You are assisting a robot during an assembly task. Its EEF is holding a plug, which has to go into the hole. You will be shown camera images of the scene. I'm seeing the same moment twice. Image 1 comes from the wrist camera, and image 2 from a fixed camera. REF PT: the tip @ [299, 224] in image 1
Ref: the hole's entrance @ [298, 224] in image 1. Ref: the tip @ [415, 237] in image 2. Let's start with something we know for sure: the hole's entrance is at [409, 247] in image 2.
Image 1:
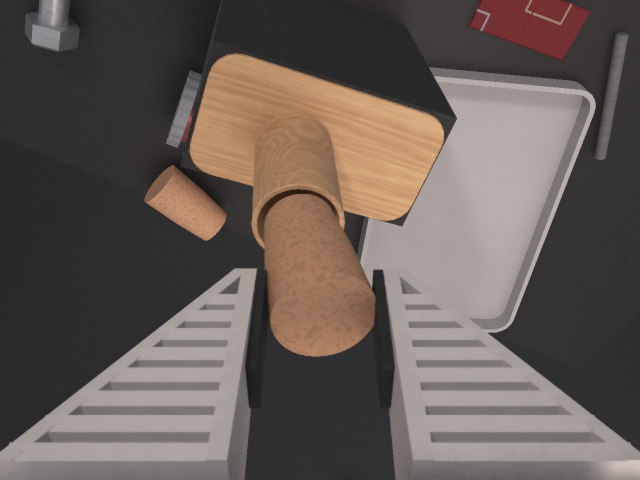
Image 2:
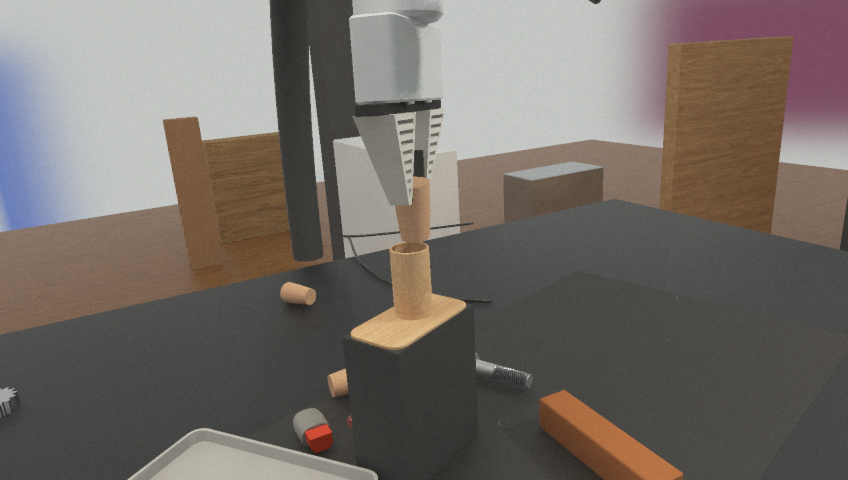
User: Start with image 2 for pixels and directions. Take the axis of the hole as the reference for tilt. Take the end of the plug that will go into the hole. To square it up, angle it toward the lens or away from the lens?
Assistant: Toward the lens
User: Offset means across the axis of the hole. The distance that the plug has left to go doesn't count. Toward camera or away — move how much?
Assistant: 1.7 mm away from the camera.
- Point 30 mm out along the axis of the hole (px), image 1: [303, 297]
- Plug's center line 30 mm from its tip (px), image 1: [319, 298]
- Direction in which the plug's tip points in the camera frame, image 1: [-0.17, -0.55, 0.81]
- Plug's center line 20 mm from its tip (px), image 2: [412, 207]
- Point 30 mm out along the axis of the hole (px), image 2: [405, 201]
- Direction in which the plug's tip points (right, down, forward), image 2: [0.07, 0.91, 0.40]
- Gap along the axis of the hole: 7.1 mm
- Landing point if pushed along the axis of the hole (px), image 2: [416, 247]
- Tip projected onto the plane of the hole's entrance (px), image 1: [298, 209]
